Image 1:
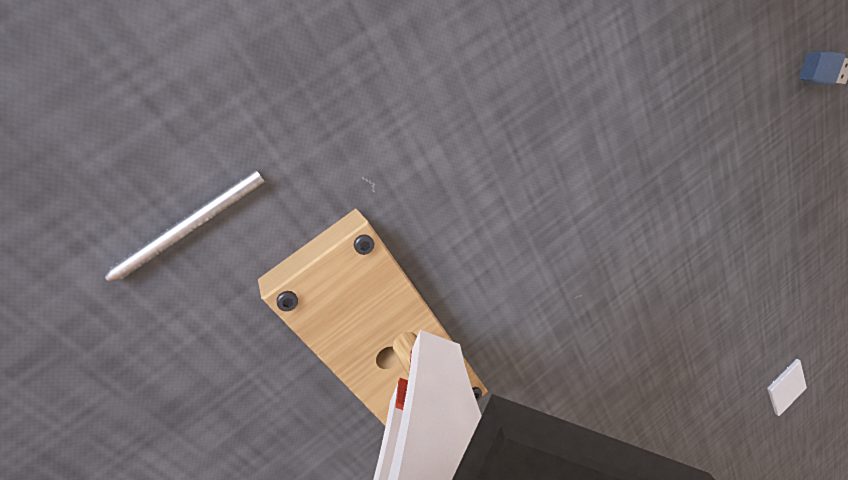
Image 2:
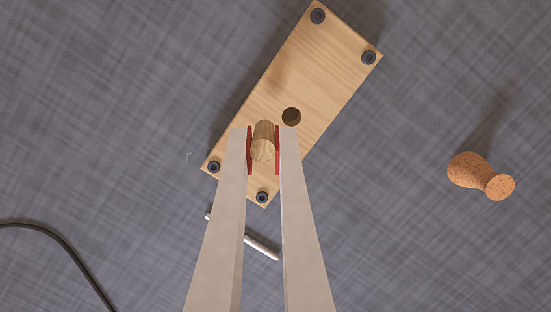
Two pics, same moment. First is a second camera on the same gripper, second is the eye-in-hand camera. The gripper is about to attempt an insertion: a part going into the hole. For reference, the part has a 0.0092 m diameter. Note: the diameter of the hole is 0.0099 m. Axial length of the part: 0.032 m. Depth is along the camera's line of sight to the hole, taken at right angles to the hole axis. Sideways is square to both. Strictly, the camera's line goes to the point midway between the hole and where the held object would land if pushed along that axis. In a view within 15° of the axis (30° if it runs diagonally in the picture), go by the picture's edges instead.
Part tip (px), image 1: (405, 343)
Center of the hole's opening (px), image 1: (388, 357)
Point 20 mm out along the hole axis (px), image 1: (407, 391)
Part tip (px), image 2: (264, 129)
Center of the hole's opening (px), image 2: (291, 116)
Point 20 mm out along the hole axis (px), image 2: (294, 125)
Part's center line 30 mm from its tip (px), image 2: (262, 149)
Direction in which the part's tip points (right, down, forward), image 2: [-0.01, -0.34, 0.94]
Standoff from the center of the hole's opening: 12.6 mm
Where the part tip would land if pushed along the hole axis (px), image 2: (265, 123)
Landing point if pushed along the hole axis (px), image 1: (393, 325)
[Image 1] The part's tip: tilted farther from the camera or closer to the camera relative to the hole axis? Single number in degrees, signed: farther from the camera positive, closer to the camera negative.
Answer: 2
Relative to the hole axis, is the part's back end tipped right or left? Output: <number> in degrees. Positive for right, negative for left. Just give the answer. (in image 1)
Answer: -1
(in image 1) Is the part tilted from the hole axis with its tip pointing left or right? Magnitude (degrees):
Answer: Right, 1°
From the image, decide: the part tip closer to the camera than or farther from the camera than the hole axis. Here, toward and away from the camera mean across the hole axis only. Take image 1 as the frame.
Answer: Closer
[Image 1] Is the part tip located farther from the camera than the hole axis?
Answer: No
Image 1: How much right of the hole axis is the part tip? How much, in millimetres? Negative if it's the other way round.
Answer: 7.7
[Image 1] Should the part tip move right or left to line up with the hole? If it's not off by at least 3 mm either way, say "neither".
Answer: Left
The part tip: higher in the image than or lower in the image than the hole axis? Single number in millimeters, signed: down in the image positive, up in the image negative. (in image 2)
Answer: 3.3
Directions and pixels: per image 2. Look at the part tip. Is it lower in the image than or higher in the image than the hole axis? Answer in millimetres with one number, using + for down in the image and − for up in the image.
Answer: 3.3
